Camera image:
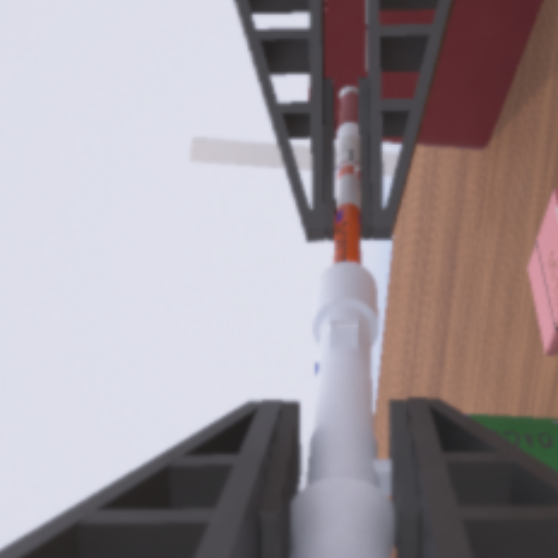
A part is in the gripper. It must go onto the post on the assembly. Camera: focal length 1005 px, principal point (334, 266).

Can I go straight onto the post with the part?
Yes. It's lined up and straight, so slide it straight on.
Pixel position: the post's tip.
(347, 271)
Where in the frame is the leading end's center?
(346, 289)
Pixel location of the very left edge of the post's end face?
(332, 270)
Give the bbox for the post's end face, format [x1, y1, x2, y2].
[332, 257, 361, 284]
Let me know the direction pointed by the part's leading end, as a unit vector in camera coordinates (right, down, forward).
[0.02, -0.36, 0.93]
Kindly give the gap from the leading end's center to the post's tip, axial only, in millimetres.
8.5 mm
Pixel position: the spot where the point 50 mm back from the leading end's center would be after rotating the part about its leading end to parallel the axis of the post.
(343, 443)
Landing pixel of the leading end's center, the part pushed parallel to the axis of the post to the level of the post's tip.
(347, 271)
